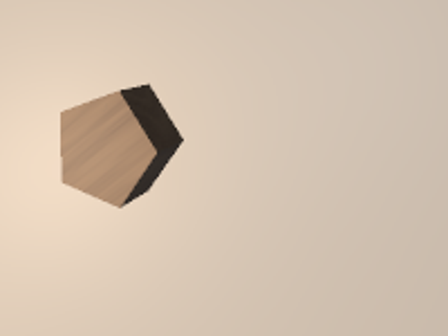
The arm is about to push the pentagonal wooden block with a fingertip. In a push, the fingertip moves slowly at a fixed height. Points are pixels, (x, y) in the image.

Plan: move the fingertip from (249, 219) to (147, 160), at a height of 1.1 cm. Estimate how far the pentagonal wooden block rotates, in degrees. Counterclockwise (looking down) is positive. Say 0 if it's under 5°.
0

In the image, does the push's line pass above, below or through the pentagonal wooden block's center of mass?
Through it

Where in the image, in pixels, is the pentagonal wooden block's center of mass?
(118, 143)

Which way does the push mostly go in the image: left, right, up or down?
left
